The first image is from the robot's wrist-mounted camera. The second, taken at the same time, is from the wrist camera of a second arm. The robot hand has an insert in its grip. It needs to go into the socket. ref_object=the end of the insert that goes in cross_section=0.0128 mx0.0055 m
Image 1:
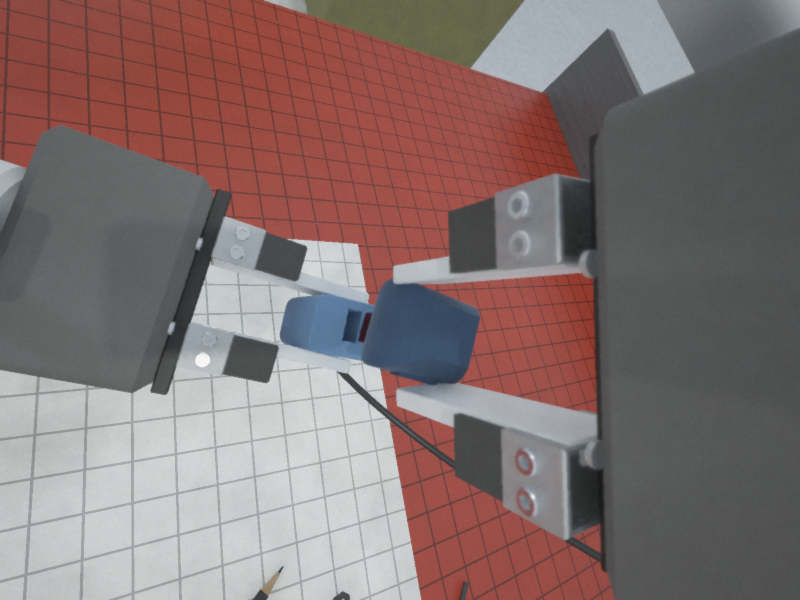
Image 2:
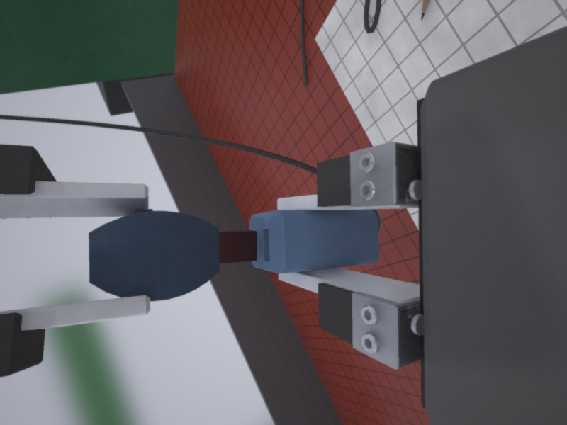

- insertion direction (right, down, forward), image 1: [-0.50, 0.02, 0.86]
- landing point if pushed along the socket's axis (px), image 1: (364, 328)
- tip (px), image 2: (255, 245)
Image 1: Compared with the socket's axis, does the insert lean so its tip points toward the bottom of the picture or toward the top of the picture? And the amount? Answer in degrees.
0 degrees
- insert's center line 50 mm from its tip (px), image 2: (127, 252)
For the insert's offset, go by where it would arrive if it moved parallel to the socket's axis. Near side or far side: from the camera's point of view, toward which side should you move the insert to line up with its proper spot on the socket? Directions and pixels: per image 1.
Near side
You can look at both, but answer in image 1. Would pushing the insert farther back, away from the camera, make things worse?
Yes
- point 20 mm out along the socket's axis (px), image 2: (219, 247)
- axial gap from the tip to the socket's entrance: 2.8 mm
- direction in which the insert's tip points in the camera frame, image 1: [-0.51, 0.02, 0.86]
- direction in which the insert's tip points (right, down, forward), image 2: [0.91, -0.01, 0.41]
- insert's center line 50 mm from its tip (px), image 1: (435, 334)
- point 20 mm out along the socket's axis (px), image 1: (373, 327)
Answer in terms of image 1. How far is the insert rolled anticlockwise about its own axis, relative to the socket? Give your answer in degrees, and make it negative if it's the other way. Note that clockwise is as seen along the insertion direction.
-5
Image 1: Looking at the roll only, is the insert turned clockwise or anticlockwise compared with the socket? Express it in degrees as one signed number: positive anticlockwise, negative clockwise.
-5
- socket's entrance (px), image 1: (352, 326)
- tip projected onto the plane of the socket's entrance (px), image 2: (261, 244)
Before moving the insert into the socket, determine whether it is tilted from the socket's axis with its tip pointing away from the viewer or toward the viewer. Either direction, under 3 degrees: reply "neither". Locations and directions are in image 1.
neither
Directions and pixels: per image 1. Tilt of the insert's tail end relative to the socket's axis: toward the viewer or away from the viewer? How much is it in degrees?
away, 1 degree
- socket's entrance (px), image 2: (265, 244)
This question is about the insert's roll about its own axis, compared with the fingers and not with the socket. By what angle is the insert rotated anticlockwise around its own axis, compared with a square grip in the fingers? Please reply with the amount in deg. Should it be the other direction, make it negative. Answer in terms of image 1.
-19
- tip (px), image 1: (367, 328)
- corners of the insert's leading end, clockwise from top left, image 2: (253, 230), (257, 231), (257, 259), (253, 257)
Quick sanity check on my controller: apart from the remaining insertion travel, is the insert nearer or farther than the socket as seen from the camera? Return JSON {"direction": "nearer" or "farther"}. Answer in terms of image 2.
{"direction": "farther"}
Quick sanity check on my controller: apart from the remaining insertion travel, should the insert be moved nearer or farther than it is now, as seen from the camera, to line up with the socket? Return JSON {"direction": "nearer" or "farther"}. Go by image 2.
{"direction": "nearer"}
